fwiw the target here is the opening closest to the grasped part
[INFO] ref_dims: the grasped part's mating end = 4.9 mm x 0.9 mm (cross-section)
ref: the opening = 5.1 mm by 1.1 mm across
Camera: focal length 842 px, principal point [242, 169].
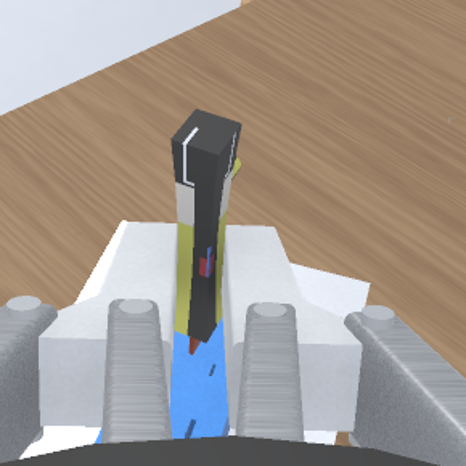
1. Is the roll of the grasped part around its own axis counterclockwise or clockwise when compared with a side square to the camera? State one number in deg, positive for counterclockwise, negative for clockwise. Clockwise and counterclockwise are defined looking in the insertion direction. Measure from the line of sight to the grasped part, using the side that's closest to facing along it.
-23

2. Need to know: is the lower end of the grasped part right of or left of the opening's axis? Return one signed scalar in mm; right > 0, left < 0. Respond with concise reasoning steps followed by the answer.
Bottom at [195, 346], opening at [190, 429]
Gap along the axis ≈ 28.2 mm
Pushed straight in, it lands at [191, 424]
Its miss has a component of 1.3 px right
Scale that way ≈ 4.53 px/mm
Offset = 1.3 / 4.53 = 0.3 mm
Answer: 0.3

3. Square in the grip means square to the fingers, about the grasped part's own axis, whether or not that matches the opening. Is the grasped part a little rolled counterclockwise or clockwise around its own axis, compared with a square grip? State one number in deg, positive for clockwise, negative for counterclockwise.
25
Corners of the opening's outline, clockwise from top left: [191, 418], [196, 420], [189, 439], [184, 438]
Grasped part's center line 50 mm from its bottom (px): [205, 154]
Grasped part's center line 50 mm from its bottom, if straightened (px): [205, 154]
